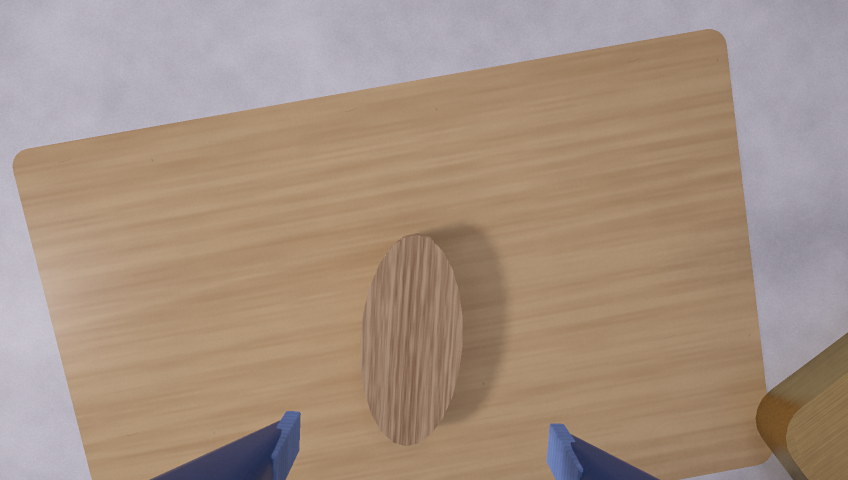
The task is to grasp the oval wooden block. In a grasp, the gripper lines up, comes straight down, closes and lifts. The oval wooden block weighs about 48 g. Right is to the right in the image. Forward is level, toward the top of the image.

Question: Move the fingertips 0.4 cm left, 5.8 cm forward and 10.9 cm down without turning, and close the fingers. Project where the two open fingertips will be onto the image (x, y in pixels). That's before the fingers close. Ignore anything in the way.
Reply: [343, 227] and [482, 235]

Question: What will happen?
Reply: It slips out as the fingers close.
